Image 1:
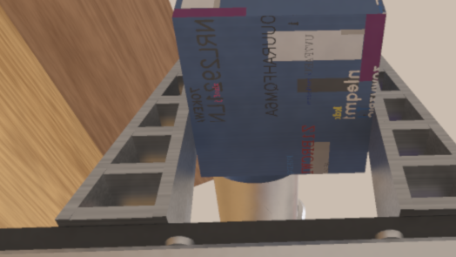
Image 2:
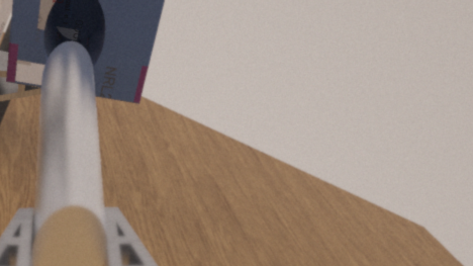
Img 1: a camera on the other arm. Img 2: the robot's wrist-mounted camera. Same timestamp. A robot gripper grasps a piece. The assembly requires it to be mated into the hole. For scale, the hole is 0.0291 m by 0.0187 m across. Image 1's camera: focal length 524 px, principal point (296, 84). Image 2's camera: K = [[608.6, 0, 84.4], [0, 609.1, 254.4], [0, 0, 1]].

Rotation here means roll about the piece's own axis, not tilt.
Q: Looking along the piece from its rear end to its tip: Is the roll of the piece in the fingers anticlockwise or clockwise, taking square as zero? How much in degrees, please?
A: 7° clockwise
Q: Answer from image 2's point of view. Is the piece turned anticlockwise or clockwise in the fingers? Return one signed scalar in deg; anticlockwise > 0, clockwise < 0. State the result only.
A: -7
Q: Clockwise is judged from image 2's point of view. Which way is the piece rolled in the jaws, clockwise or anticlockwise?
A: Clockwise
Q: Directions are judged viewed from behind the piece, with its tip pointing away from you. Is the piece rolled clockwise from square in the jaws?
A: Yes
